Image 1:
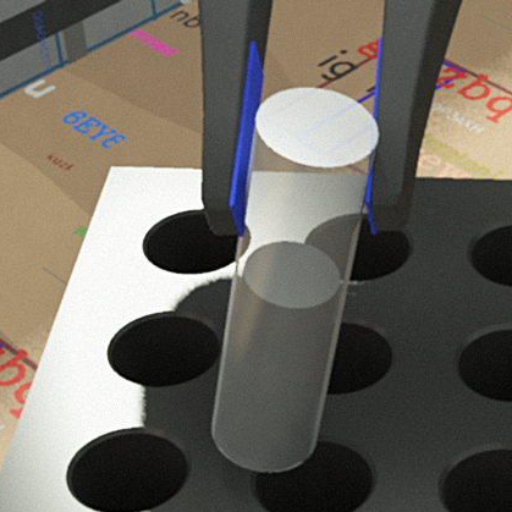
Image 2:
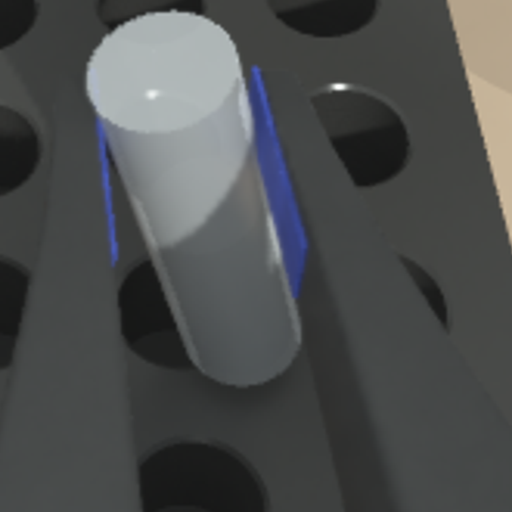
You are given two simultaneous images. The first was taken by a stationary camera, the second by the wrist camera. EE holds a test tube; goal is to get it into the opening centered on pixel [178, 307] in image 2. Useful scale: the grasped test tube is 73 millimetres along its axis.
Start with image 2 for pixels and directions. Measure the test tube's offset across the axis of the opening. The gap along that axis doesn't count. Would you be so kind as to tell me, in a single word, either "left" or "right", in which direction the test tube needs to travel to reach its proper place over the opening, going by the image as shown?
left
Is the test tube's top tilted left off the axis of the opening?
Yes
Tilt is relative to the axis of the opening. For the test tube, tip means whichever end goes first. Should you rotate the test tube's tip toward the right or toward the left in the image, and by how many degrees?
Toward the left, 12.3°
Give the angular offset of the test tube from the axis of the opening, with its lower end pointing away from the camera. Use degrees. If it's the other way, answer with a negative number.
-0.4
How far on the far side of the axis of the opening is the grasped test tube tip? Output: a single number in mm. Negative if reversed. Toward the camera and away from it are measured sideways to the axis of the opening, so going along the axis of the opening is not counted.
-4.6
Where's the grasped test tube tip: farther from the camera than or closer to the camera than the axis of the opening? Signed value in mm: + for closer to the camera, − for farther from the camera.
4.6
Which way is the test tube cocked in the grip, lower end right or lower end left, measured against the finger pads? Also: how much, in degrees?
15.5° right
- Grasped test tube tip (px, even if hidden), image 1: [263, 435]
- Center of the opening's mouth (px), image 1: [313, 478]
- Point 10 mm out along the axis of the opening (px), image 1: [309, 438]
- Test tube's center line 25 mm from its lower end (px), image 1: [280, 340]
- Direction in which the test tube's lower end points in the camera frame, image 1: [-0.17, 0.70, 0.70]
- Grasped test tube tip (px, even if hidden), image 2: [242, 334]
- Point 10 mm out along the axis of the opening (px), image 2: [180, 280]
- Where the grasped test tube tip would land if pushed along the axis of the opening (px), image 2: [240, 343]
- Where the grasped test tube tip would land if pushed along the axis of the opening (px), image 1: [265, 449]
